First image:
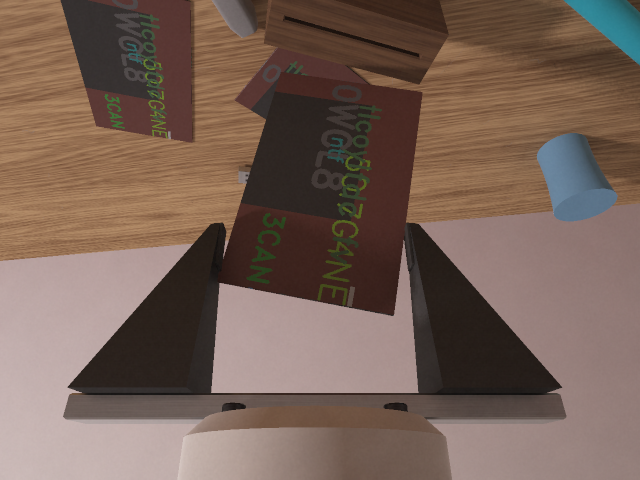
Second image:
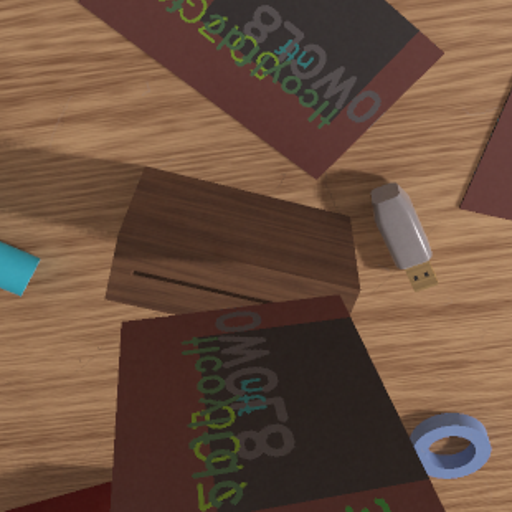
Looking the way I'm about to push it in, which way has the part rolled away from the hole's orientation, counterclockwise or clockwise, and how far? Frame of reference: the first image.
Counterclockwise, 16°.
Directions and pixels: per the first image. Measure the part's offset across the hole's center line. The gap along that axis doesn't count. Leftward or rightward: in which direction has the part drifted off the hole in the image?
Leftward
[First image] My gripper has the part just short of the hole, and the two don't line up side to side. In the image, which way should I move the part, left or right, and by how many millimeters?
Right, 3 mm
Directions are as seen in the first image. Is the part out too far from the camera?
Yes
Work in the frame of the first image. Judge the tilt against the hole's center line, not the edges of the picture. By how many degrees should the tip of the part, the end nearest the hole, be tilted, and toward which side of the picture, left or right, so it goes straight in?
13° to the left
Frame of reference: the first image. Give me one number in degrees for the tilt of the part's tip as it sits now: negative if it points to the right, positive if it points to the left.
-13°
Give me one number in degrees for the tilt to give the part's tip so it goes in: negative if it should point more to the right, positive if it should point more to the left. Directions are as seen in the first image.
+13°
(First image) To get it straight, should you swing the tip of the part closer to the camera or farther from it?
farther
